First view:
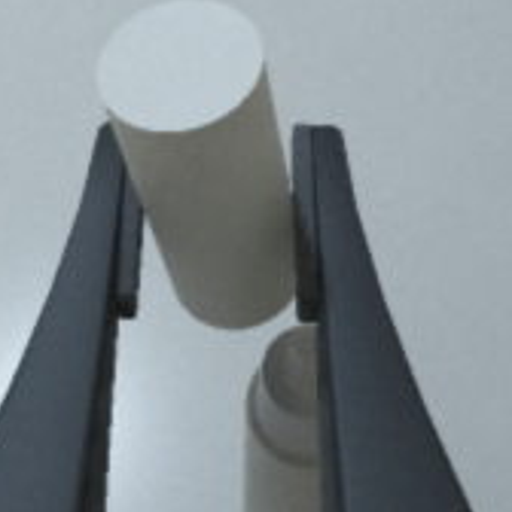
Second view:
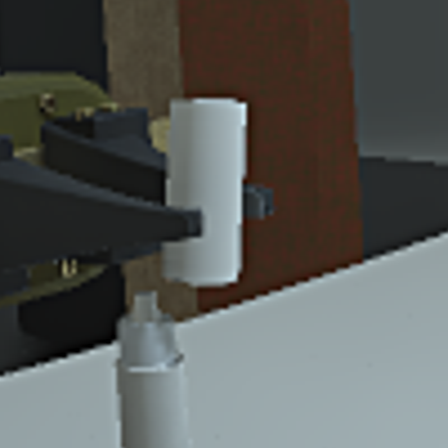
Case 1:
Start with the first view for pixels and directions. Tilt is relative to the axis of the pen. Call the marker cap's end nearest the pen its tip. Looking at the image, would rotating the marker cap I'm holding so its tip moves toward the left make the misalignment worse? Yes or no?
No
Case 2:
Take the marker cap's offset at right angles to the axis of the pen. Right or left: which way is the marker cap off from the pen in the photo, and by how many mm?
Left, 8 mm
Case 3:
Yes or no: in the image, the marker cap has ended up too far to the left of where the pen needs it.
Yes
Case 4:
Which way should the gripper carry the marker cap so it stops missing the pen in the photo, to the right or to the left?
It should carry it to the right.
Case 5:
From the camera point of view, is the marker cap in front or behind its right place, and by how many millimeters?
Behind, 7 mm
